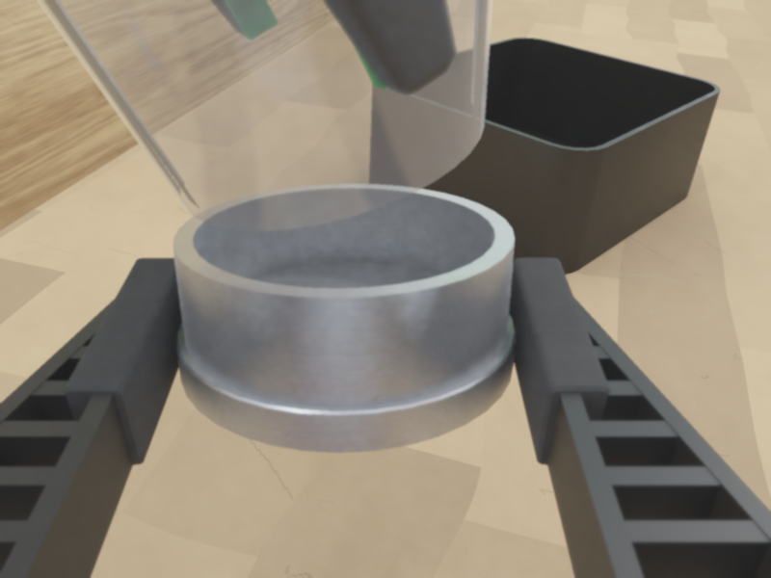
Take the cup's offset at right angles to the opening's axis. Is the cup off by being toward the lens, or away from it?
Toward the lens, 4.4 mm.
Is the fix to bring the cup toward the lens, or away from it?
Away from the lens, 4.4 mm.
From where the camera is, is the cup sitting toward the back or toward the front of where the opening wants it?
front
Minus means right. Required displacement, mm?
-2.1 mm
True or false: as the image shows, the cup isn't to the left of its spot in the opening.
False
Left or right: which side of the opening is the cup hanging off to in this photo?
left
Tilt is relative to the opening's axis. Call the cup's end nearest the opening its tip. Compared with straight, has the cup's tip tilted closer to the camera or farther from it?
Farther from the camera.
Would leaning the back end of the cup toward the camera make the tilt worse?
Yes
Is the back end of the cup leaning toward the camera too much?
Yes
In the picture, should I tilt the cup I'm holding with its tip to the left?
Yes
